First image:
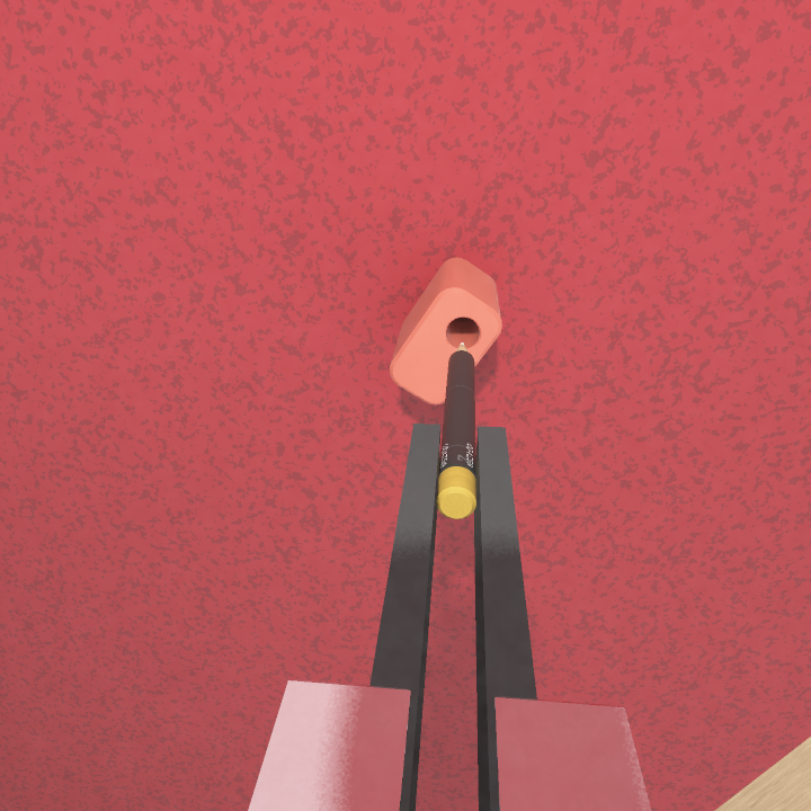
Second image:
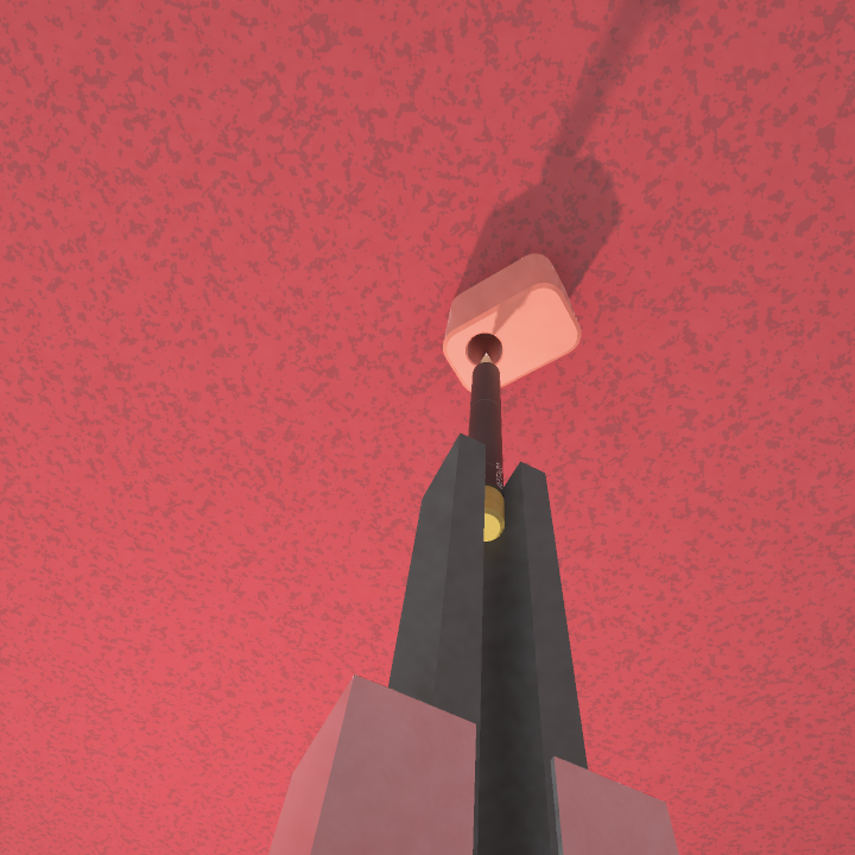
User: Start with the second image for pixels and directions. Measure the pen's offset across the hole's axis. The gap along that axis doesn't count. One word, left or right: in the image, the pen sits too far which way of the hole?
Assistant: right
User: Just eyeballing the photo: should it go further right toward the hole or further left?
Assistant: It should go further left.
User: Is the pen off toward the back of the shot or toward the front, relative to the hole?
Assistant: Toward the front
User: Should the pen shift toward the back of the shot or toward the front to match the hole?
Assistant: Toward the back
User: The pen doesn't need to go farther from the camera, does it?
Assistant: Yes, it does.
